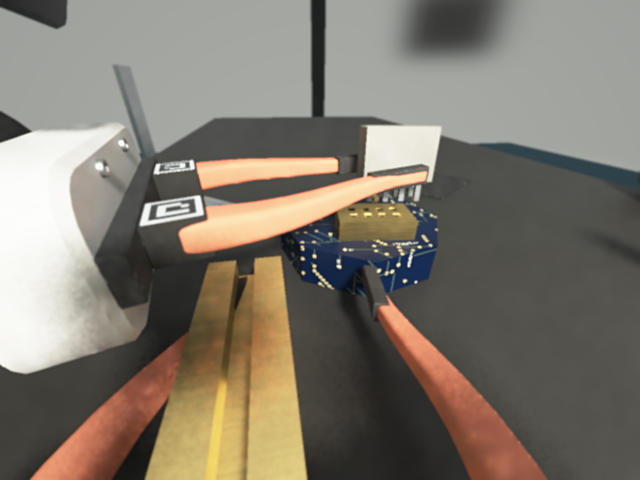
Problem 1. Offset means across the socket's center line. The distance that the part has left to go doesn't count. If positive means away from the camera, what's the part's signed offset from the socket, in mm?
-5 mm
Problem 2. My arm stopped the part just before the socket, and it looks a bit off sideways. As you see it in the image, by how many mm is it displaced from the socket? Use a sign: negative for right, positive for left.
-7 mm
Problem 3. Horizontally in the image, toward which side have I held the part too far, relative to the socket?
The right.
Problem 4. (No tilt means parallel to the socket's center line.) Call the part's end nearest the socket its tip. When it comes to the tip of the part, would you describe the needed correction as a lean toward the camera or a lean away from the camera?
Away
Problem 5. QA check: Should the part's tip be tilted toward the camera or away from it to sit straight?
The tip should be tilted 5.3° away from the camera.
